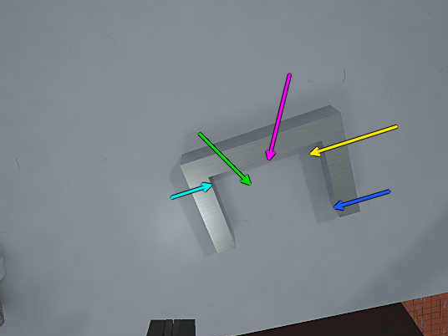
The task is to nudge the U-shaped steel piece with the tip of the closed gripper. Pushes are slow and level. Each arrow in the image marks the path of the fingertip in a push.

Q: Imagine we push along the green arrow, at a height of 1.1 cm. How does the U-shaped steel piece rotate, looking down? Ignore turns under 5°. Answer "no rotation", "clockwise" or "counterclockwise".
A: counterclockwise
